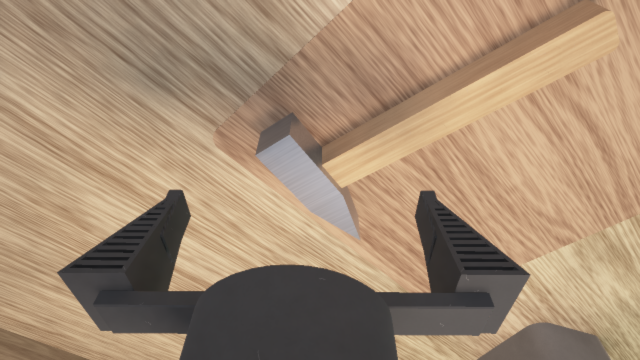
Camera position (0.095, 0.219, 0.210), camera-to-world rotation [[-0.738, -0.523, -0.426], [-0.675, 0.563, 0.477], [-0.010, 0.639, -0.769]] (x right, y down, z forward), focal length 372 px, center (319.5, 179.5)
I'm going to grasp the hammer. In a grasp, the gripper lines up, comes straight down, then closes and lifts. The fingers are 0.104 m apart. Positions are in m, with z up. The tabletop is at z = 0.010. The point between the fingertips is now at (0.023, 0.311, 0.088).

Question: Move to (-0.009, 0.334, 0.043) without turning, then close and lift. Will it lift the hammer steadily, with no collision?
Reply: No.

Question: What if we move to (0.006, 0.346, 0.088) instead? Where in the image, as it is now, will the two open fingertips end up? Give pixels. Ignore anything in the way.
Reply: (184, 255) and (385, 256)

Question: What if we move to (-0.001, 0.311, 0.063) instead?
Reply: (241, 194) and (437, 194)
